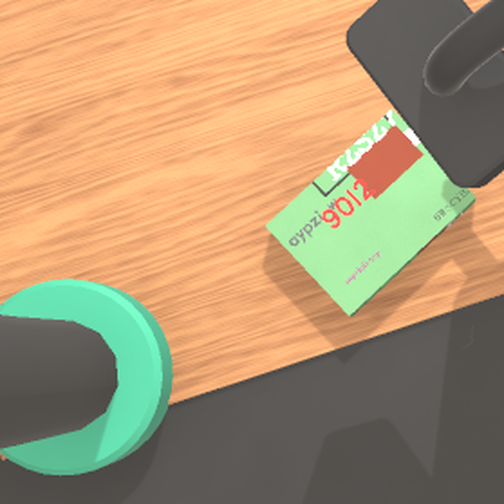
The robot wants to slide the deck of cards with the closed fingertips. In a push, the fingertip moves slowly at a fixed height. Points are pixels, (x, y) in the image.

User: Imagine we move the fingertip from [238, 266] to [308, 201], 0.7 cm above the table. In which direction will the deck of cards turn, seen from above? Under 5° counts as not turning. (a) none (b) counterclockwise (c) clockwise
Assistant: c
